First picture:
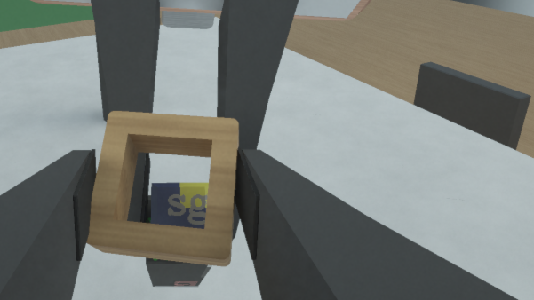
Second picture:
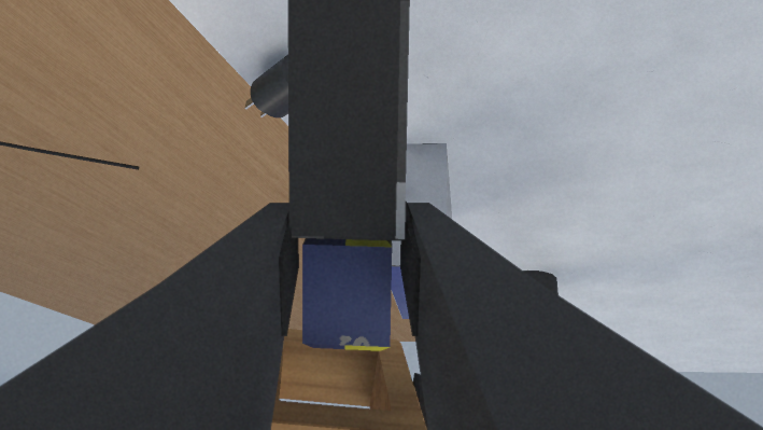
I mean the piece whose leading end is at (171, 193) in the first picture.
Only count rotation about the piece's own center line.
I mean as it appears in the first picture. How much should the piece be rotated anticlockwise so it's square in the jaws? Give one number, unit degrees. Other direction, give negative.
8
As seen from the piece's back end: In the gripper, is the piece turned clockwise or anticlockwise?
Clockwise
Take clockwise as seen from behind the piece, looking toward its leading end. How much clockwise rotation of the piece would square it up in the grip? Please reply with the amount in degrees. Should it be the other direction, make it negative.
-8
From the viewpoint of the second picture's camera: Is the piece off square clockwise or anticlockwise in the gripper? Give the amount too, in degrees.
Anticlockwise, 8°
